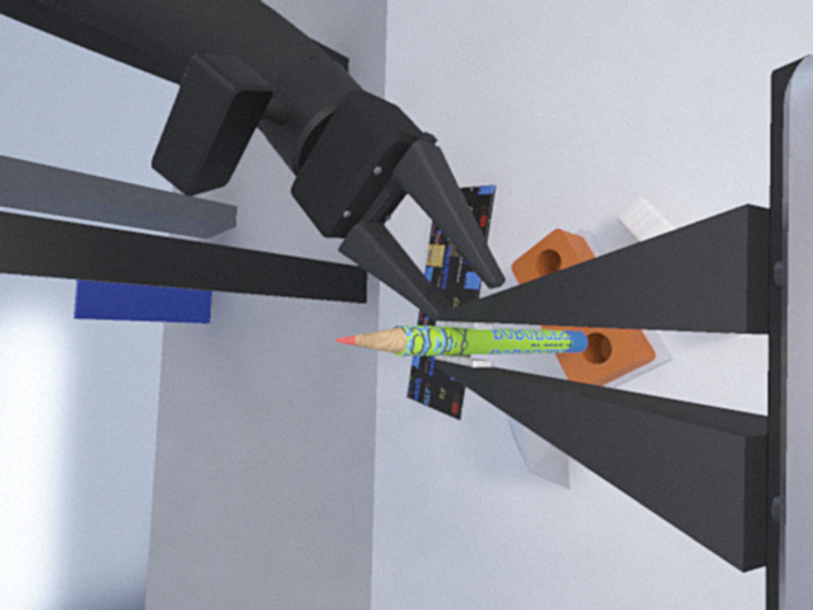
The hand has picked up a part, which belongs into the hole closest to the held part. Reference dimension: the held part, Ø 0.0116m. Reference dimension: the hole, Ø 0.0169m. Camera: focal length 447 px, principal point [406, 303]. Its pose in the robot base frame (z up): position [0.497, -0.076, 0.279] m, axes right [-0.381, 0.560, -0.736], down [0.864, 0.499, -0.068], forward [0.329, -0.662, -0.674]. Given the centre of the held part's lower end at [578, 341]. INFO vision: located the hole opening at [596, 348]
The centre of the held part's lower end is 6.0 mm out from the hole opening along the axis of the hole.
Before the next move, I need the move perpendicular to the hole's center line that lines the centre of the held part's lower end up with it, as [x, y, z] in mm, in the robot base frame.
[-0.8, 7.4, 0.0]

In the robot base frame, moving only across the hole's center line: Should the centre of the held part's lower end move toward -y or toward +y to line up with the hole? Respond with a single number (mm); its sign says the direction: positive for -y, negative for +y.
-7

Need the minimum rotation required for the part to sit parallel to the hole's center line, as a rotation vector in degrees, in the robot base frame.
[-4, -3, 0]

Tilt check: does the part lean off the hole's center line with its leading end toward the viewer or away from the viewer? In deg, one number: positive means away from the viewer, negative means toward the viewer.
-5

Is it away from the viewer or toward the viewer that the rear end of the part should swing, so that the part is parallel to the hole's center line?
Toward

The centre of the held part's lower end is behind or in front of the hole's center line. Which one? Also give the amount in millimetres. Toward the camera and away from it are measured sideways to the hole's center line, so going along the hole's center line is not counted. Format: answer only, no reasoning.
Behind, 7 mm

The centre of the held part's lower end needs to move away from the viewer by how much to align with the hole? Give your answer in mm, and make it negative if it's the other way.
-7

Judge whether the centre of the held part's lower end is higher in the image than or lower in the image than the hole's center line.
Higher

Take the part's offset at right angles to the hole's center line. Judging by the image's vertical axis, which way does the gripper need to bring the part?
Down
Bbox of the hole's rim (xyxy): [580, 332, 611, 364]
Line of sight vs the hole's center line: 25 degrees
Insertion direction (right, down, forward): [0.74, 0.07, 0.67]
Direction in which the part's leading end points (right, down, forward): [0.80, 0.06, 0.60]
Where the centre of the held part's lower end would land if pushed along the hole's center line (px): [583, 341]
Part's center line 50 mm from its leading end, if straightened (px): [526, 340]
